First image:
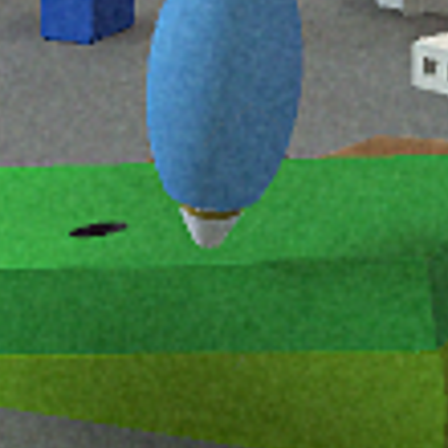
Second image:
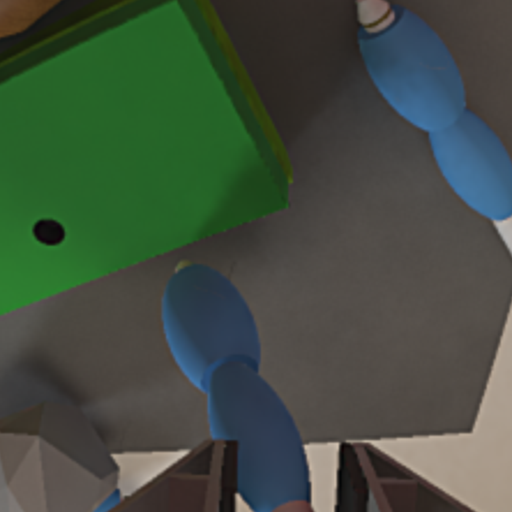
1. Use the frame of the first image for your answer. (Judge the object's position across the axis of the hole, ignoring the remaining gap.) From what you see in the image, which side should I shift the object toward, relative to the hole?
The left
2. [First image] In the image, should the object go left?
Yes
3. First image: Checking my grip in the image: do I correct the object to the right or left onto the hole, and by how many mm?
Left, 13.4 mm
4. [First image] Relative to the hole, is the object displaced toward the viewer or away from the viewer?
Toward the viewer
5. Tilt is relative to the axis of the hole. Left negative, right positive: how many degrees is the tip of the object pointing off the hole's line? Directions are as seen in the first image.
-11°
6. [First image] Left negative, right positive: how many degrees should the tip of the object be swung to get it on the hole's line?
11°
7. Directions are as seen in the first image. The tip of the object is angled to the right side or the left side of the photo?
It is angled to the left side.
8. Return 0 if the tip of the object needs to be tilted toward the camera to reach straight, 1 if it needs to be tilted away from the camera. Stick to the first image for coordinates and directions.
0
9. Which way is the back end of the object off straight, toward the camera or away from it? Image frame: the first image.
Toward the camera, by 16°.
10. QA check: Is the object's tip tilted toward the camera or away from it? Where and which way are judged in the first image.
The tip is tilted 16° away from the camera.
